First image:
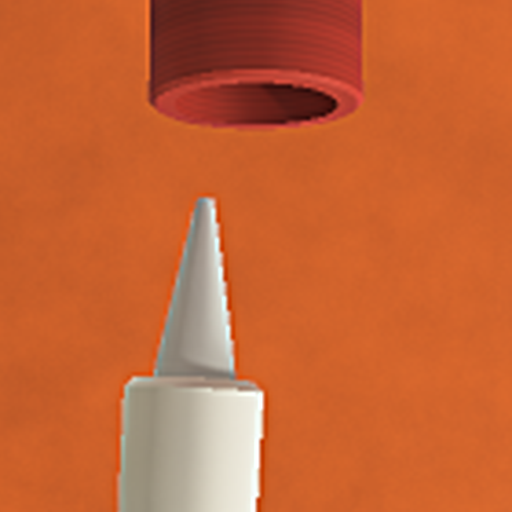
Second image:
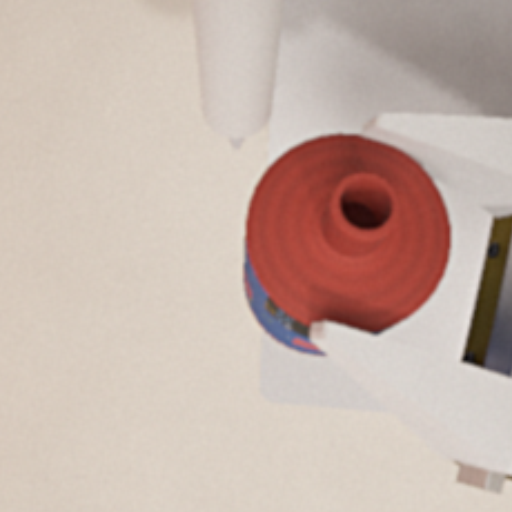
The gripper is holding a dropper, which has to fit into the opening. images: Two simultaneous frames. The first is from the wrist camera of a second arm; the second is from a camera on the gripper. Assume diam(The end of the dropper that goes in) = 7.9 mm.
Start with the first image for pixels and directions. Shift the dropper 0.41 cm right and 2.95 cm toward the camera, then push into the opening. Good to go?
No. Swing the dropper's back end 3.5° right, pivoting on its leading end. Then make that move, and push it straight in.
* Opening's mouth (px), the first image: [255, 105]
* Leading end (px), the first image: [205, 199]
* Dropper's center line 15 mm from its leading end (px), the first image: [195, 353]
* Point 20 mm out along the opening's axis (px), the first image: [255, 374]
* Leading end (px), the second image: [236, 146]
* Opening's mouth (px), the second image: [366, 204]
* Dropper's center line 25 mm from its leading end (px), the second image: [237, 91]
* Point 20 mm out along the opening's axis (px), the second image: [384, 175]
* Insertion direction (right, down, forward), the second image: [-0.01, -0.04, 1.00]
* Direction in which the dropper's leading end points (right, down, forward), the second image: [-0.01, 0.02, 1.00]
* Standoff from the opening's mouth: 0.12 cm
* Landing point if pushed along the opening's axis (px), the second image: [236, 148]
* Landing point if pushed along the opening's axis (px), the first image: [205, 187]
